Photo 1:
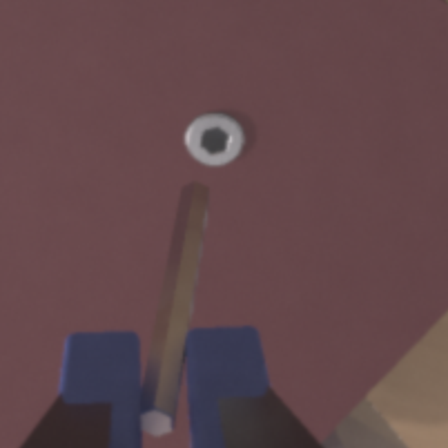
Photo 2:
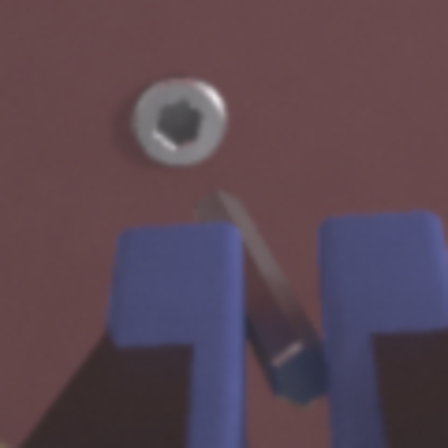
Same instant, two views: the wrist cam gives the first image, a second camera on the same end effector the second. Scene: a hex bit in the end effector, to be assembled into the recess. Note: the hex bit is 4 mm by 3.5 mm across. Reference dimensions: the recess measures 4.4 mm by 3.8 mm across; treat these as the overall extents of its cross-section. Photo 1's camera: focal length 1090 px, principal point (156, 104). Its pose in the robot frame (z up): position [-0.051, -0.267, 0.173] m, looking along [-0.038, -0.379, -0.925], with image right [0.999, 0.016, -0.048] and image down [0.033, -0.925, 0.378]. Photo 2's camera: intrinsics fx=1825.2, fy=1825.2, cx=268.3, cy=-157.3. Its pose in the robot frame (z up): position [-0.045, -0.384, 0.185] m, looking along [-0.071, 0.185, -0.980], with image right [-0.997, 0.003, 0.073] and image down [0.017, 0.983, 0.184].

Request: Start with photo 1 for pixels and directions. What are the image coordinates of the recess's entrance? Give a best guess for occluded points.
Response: (215, 141)
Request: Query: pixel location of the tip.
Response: (195, 192)
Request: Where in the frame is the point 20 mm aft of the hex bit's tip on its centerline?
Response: (177, 296)
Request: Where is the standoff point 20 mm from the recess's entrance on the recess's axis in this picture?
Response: (215, 206)
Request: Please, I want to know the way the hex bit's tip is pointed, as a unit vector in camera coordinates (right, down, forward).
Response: [0.13, -0.50, 0.86]
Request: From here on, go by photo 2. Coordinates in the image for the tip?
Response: (217, 213)
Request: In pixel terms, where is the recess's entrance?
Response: (179, 124)
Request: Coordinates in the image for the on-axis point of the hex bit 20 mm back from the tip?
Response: (255, 285)
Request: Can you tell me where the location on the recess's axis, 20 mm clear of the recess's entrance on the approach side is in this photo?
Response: (185, 211)
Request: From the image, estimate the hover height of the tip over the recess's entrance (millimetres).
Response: 18.2
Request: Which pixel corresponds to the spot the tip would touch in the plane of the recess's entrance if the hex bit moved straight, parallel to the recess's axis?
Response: (208, 134)
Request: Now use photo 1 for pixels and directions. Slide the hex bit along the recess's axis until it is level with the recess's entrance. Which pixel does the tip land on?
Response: (197, 134)
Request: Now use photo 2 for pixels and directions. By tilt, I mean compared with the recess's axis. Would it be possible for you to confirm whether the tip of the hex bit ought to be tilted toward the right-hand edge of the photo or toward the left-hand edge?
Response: It ought to be tilted toward the right-hand edge.
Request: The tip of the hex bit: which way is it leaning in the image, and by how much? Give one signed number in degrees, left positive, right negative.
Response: 5°
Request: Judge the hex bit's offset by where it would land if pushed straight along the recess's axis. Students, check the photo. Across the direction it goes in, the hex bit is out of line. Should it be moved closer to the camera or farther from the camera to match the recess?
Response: Closer
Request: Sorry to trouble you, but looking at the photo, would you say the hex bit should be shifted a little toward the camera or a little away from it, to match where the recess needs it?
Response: toward
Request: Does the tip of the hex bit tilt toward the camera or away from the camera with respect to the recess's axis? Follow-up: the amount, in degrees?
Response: 8° away
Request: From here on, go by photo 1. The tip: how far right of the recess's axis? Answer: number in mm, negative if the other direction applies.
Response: -2.5
